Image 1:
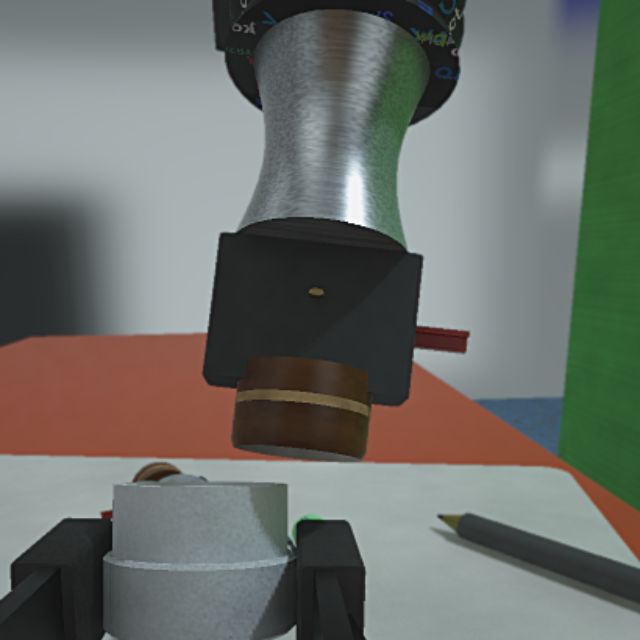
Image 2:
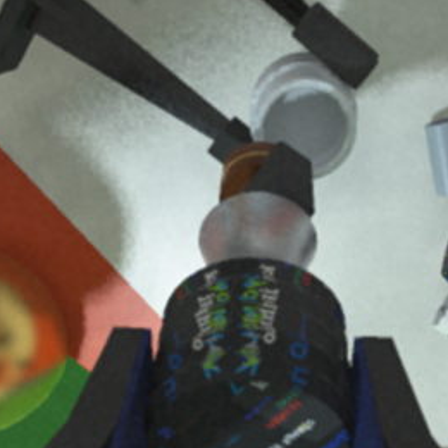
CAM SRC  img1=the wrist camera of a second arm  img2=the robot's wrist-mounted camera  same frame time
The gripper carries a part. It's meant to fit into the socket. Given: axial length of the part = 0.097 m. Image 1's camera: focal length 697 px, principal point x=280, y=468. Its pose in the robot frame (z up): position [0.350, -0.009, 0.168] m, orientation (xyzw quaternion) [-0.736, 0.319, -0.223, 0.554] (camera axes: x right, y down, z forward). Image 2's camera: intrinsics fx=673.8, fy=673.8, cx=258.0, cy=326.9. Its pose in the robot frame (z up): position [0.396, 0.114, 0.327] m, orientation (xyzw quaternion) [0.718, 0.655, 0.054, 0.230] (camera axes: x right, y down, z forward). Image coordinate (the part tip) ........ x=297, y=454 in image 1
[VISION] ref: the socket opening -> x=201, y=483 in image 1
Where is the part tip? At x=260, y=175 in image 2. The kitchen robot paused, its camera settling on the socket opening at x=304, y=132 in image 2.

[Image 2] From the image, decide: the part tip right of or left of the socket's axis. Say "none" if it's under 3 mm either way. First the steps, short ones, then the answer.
Tip at x=260, y=175, socket at x=304, y=132
Gap along the axis ≈ 5.1 mm
Pushed straight in, it lands at x=261, y=168
Its miss has a component of 44.9 px left
Scale that way ≈ 3.47 px/mm
Offset = 44.9 / 3.47 = 12.9 mm
Answer: left
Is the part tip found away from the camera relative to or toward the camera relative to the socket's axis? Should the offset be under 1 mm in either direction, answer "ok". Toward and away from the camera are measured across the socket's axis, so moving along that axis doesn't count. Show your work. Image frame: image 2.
Image 2: tip at x=260, y=175, socket at x=304, y=132
Image 1: tip at x=297, y=454, socket at x=201, y=483
Let g be the gap along the axis, d the offset away from image 2's camera, and s the offset to the right in image 2
s ≈ -12.9 mm
In image 2 it looks 10.1 mm out along the axis: 0.33 g + 0.94 d + 0.09 s = 10.1
In image 1 it looks 4.9 mm out along the axis: 1.0 g + 0.02 d + 0.03 s = 4.9
Solving: g = 5.1 mm, d = 10.2 mm
Answer: away
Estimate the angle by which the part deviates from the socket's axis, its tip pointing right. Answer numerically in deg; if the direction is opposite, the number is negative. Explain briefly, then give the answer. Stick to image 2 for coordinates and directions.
Tip at x=260, y=175
50 mm back along its center line: x=255, y=285
If it were straight, that would be at x=257, y=262
The difference has a component of 3.3 px left
At about 4.35 px/mm, that's 3.3 / 4.35 = 0.8 mm
Its back end leans asin(0.8 / 50) = 1° that way, so its tip points right
Answer: 1
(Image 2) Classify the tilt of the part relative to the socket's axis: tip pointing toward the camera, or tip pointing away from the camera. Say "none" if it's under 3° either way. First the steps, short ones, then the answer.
Tip at x=260, y=175
50 mm back along its center line: x=255, y=285
If it were straight, that would be at x=257, y=262
The difference has a component of 23.7 px away from the camera
At about 3.75 px/mm, that's 23.7 / 3.75 = 6.3 mm
Its back end leans asin(6.3 / 50) = 7° that way, so its tip points toward the camera
Answer: toward
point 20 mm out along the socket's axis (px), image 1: x=202, y=365
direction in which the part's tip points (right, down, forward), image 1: [-0.11, 0.99, -0.06]
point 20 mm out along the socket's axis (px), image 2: x=307, y=158
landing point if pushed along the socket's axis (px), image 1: x=297, y=484
